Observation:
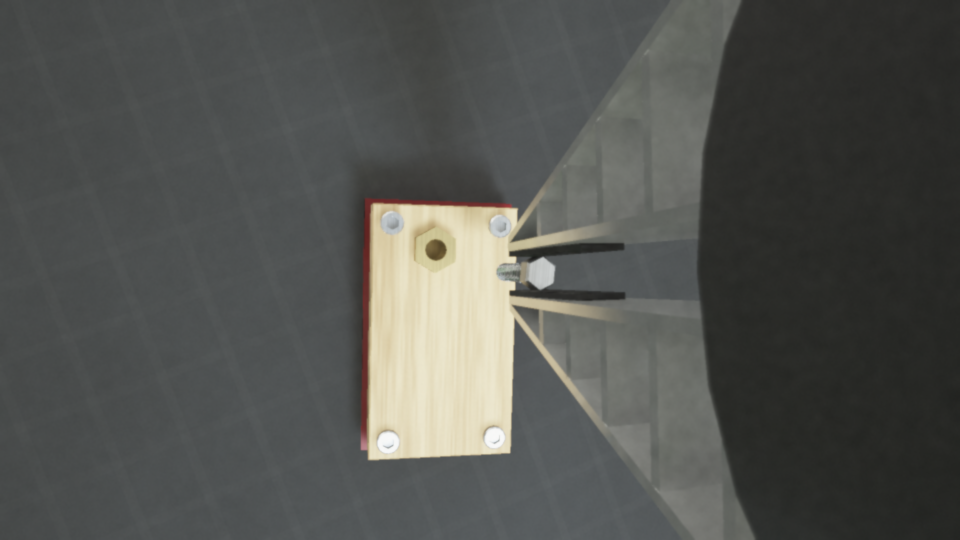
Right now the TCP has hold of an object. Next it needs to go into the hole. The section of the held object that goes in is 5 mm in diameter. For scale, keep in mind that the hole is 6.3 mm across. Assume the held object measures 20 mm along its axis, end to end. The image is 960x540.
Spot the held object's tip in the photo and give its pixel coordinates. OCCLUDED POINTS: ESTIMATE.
[503, 272]
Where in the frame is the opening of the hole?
[435, 249]
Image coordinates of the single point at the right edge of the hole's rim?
[446, 249]
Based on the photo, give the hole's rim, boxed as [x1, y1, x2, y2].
[425, 239, 446, 260]
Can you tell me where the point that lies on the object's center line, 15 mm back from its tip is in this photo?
[531, 273]
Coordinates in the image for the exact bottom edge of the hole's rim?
[436, 260]
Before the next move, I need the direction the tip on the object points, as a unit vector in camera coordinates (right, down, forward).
[-0.43, -0.01, 0.90]
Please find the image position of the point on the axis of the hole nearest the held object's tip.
[445, 252]
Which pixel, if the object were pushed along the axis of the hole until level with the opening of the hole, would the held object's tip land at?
[489, 267]
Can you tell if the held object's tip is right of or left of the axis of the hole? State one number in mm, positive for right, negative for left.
+15.6
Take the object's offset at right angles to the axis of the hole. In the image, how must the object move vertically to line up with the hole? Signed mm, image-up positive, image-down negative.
+5.4 mm
